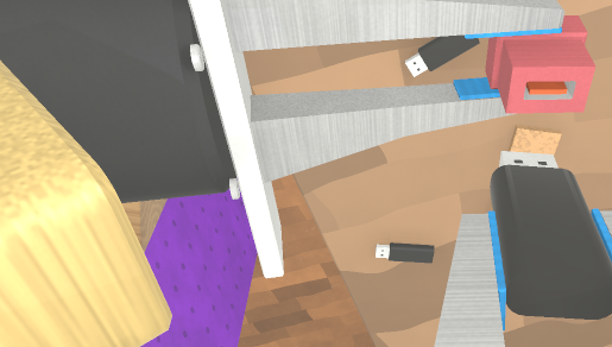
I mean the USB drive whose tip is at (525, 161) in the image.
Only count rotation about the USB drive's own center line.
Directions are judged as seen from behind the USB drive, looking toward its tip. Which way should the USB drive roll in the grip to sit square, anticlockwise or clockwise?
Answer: Anticlockwise
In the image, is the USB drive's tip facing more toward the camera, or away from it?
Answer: Away
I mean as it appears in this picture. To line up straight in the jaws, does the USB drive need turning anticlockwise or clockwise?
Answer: Anticlockwise
